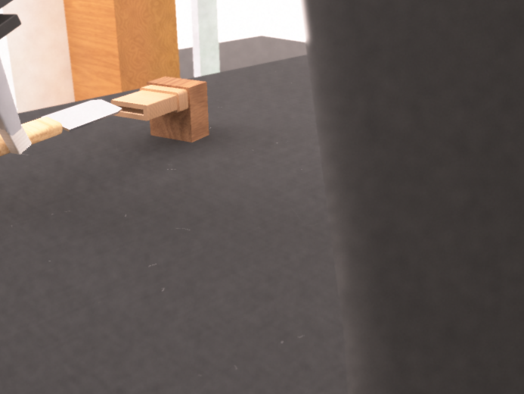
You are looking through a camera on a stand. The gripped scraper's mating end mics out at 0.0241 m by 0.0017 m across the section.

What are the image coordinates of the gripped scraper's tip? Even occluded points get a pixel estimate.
(111, 104)
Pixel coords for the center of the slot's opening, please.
(129, 110)
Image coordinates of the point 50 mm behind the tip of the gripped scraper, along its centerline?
(62, 121)
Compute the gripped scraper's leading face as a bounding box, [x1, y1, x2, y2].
[101, 99, 122, 109]
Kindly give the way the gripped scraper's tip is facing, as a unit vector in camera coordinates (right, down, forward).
[0.46, -0.33, 0.82]
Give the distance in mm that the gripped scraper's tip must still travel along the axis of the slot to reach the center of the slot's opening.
11.1 mm
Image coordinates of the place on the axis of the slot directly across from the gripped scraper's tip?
(118, 113)
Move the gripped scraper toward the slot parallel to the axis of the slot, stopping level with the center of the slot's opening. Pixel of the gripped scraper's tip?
(121, 101)
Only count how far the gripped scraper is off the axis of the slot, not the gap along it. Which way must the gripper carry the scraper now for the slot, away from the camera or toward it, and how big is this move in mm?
Toward the camera, 3.6 mm.
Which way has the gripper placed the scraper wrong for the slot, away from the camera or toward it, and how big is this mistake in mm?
Away from the camera, 3.6 mm.
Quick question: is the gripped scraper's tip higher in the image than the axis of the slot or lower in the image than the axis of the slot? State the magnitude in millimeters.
Higher, 8.0 mm
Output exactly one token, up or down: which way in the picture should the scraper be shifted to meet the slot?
down
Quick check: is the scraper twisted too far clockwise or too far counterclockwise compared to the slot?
clockwise
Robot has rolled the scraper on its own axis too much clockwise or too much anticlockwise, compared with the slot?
clockwise
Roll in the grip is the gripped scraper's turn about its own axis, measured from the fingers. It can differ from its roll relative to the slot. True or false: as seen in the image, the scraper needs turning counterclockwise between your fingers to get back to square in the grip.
True
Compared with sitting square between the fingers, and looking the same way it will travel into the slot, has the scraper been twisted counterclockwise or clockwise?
clockwise
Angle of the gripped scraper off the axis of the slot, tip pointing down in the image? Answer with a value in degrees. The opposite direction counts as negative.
-1
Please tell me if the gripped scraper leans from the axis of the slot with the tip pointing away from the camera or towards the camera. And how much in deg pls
Away, 3 deg
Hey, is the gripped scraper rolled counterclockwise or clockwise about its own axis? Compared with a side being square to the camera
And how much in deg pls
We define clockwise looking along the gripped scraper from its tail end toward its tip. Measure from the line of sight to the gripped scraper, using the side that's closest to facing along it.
Clockwise, 34 deg
